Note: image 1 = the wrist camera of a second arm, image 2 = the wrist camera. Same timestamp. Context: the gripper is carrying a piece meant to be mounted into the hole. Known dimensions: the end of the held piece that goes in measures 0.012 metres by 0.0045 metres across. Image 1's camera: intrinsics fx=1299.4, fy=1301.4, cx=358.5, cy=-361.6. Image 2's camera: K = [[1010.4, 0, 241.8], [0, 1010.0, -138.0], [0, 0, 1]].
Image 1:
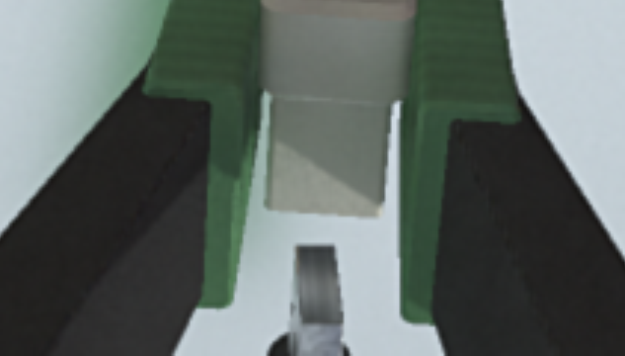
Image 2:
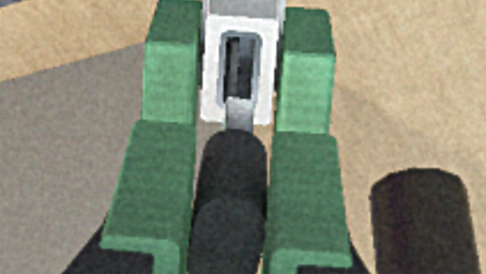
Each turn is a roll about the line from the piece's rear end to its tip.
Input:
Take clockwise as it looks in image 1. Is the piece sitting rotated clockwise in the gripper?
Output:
No
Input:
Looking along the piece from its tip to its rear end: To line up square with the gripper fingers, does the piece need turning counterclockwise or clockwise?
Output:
Clockwise
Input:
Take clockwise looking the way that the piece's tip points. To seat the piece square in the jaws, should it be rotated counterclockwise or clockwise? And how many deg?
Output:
Counterclockwise, 7 deg
